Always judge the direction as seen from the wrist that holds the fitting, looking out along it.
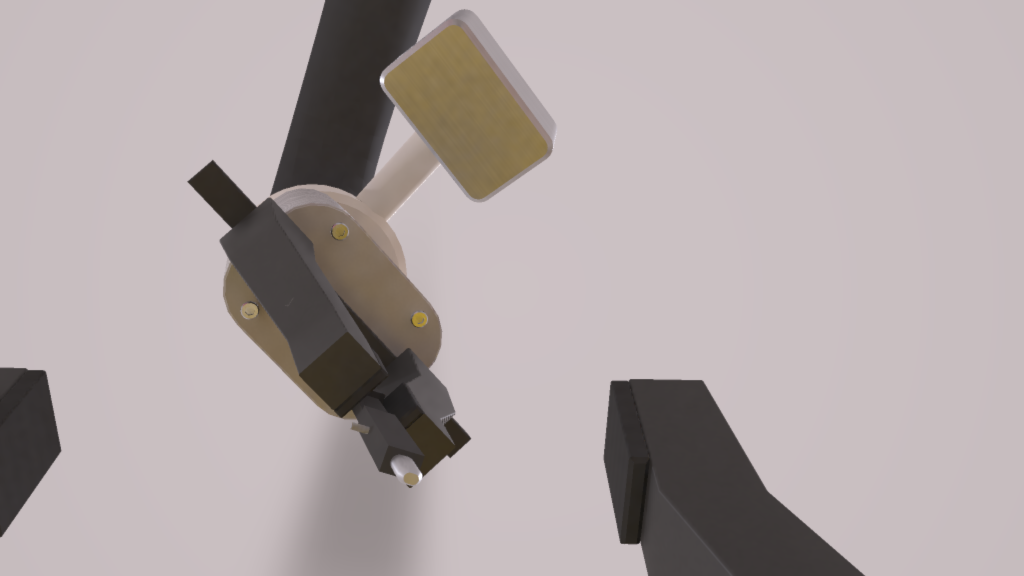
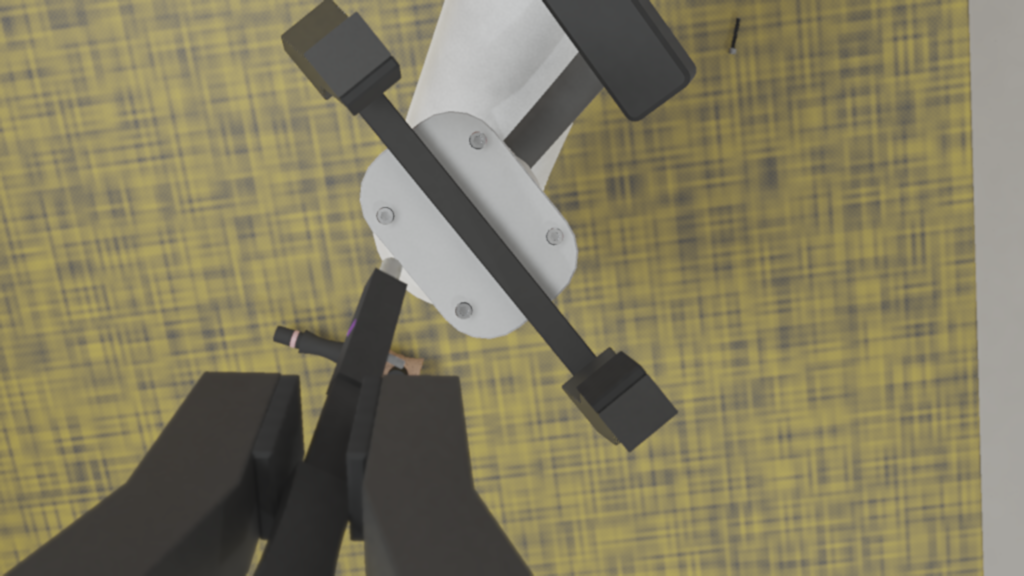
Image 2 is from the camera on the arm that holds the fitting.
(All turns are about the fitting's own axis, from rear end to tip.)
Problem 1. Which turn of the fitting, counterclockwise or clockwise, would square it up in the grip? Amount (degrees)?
Counterclockwise, 28°
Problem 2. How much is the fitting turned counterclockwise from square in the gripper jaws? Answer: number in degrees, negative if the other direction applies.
-28
